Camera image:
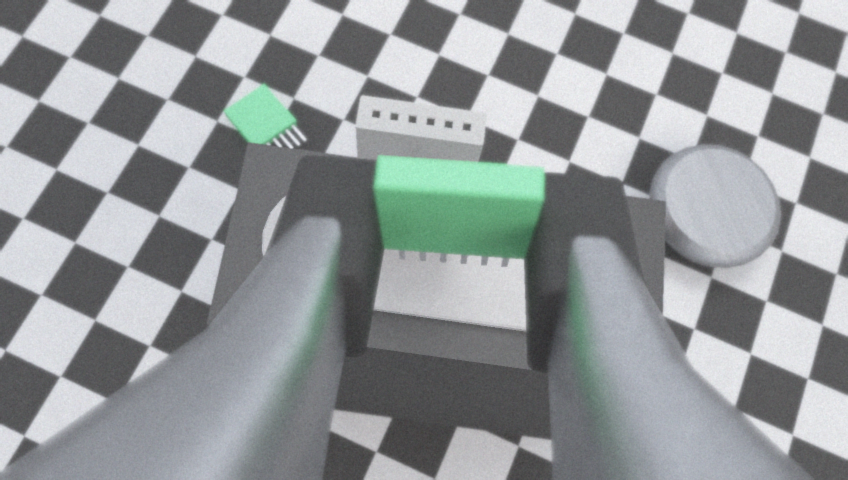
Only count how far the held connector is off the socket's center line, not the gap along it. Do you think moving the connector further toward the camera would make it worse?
Yes
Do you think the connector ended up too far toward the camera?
Yes
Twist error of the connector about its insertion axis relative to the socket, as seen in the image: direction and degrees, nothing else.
counterclockwise 3°
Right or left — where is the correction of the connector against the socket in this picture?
Left
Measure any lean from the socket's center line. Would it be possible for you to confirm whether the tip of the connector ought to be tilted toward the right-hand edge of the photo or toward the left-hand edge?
It ought to be tilted toward the left-hand edge.
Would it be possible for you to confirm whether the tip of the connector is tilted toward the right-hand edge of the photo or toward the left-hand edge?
It is tilted toward the right-hand edge.
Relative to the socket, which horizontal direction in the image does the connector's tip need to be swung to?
Left
